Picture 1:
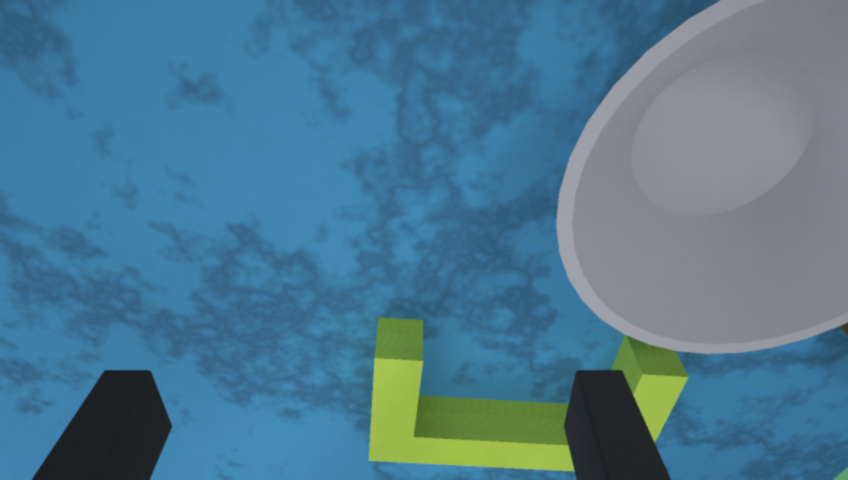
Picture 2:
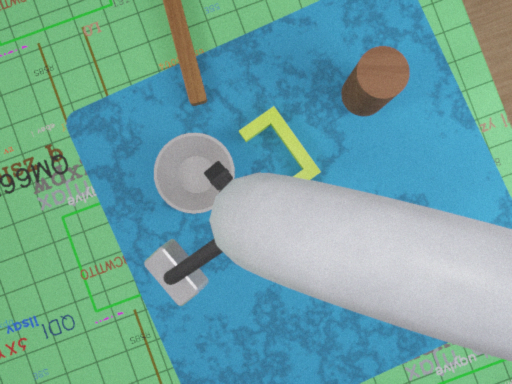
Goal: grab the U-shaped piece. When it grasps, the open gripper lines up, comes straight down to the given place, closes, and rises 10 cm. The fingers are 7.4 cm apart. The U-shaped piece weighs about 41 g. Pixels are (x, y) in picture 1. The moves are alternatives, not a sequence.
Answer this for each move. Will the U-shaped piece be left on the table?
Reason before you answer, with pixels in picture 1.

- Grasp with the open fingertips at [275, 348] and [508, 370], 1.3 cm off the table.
Way in: clear.
The fingers overlap it by 0.5 cm from their tips.
Width at the pads: 1.4 cm
Once gripped, the pads press on it head-on.
Weight: about 41 g
Center of mass: [511, 413], 5.0 cm horizontally from the middle of where it's gripped
The pads can hold that.
Answer: No.

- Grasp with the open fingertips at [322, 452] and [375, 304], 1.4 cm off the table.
Way in: clear.
The fingers overlap it by 0.4 cm from their tips.
They meet a corner or a slope.
That's too steep for friction to hold.
Answer: Yes.

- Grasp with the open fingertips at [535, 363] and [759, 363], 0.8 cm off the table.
Way in: clear.
The fingers overlap it by 1.0 cm from their tips.
Width at the pads: 1.5 cm
Once gripped, the pads press on it head-on.
Weight: about 41 g
Center of mass: [511, 413], 5.0 cm horizontally from the middle of where it's gripped
The pads can hold that.
Answer: No.

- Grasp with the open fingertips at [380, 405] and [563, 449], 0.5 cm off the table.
Way in: a finger hits the U-shaped piece at [582, 467].
Answer: Yes.

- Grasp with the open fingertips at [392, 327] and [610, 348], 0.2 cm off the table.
Way in: a finger hits the U-shaped piece at [641, 372].
Answer: Yes.

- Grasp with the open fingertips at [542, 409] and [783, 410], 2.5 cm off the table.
Way in: clear.
Between the pads: nothing. They close 0.7 cm short of it.
Answer: Yes.
